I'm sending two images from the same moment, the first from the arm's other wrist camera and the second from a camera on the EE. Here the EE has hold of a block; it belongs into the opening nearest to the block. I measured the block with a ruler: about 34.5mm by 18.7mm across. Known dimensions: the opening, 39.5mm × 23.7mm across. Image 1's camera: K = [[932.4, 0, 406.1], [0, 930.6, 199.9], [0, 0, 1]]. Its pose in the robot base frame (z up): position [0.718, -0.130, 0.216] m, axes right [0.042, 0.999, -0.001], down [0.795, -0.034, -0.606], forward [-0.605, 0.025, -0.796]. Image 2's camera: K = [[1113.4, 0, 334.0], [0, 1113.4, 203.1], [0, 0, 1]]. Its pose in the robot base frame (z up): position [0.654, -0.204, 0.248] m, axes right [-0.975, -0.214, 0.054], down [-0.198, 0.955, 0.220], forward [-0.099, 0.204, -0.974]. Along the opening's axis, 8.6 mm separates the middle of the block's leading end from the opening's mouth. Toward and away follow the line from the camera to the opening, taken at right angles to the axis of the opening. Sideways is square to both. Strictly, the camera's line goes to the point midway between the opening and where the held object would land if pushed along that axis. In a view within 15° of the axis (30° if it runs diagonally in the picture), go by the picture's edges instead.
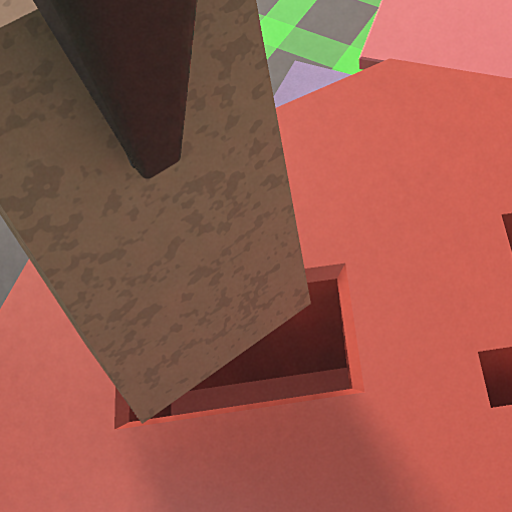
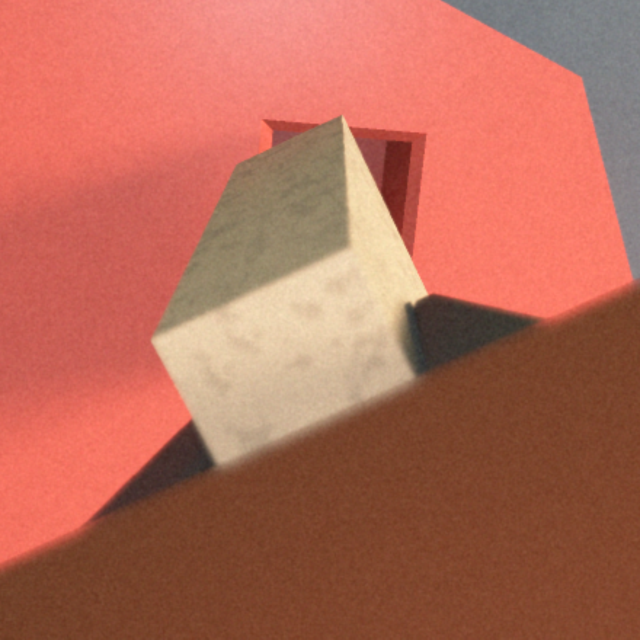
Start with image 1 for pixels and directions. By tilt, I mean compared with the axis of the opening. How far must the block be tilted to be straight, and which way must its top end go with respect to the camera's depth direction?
3 degrees, top end away from the camera

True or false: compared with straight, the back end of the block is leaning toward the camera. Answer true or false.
true

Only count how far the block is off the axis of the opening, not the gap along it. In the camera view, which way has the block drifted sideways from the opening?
To the left

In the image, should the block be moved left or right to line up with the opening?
Right

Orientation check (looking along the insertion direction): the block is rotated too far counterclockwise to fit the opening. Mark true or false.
True

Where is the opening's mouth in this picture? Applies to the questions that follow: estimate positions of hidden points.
[236, 341]

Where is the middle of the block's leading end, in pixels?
[199, 323]

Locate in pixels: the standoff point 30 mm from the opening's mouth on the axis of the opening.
[209, 249]

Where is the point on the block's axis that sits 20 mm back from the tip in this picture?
[176, 266]

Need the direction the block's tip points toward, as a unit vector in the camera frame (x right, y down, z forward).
[0.00, 0.56, 0.83]

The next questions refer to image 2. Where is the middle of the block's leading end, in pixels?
[335, 234]

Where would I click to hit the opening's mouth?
[332, 252]

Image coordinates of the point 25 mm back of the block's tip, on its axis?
[336, 276]

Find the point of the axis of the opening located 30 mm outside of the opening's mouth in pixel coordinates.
[343, 306]

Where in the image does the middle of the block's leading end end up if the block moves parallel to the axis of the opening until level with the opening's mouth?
[332, 222]

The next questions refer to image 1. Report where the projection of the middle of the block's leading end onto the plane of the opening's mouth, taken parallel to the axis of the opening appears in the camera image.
[208, 347]

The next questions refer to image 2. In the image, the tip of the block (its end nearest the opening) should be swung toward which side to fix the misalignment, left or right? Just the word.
left

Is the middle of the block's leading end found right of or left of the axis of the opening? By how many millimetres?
0.1 mm right
